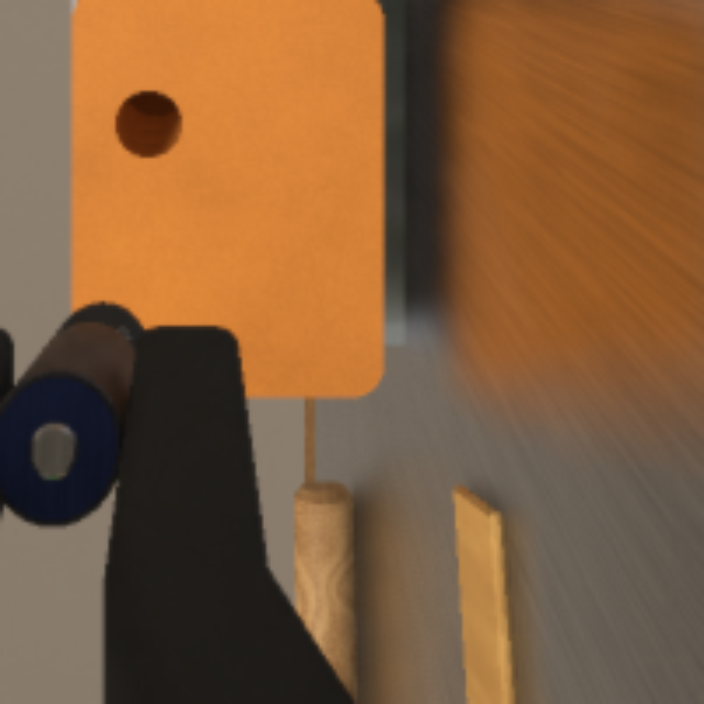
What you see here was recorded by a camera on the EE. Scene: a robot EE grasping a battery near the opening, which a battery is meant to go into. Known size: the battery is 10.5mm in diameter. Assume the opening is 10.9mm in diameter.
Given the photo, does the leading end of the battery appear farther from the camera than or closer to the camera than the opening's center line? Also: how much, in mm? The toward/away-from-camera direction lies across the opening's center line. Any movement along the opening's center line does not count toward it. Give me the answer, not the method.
closer, 3.2 mm
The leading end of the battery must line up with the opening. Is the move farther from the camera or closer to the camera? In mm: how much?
farther, 3.2 mm
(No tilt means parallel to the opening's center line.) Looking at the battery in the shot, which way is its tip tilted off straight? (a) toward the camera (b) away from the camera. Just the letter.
b
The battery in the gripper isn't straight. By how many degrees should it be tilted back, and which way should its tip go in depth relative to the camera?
21°, tip toward the camera
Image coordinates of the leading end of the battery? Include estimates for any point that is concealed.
[101, 356]
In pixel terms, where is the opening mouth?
[148, 124]
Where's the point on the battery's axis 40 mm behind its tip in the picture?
[60, 436]
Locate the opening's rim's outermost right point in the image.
[181, 130]
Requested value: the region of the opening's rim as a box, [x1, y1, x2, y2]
[115, 90, 181, 157]
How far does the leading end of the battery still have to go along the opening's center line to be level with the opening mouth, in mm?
74.8 mm
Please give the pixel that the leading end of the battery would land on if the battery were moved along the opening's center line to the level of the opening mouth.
[148, 103]
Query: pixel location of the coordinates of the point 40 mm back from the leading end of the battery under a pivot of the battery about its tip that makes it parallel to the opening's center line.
[48, 641]
